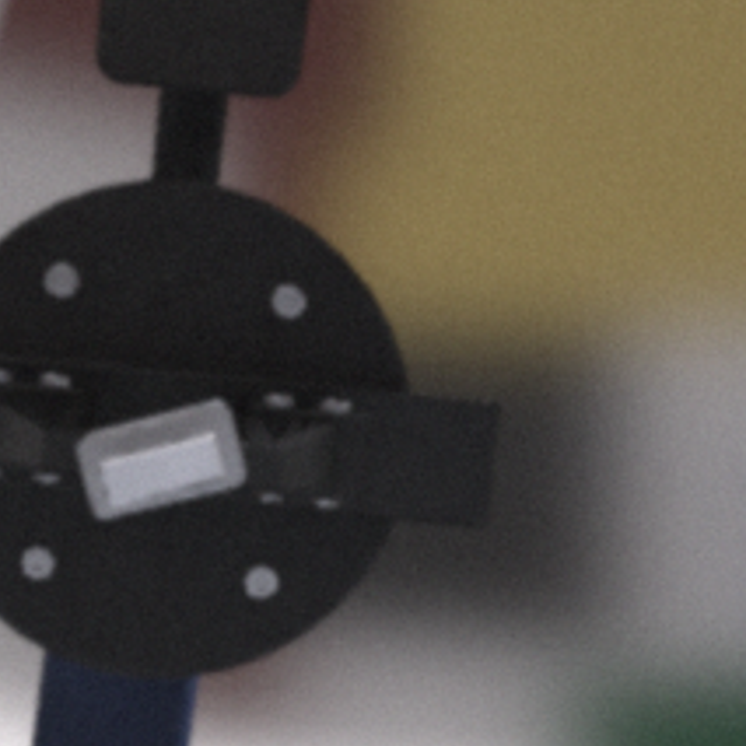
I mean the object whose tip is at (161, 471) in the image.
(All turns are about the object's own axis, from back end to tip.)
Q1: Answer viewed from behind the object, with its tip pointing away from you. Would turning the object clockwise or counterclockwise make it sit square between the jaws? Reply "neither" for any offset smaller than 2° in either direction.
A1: Counterclockwise
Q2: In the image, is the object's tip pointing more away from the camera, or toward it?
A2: Toward
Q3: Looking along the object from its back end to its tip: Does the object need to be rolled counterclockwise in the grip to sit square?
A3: Yes
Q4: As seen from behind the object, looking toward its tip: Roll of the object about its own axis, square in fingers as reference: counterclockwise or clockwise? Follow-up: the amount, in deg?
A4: 19° clockwise
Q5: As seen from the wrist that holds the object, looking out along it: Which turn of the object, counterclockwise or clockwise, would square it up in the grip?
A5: Counterclockwise
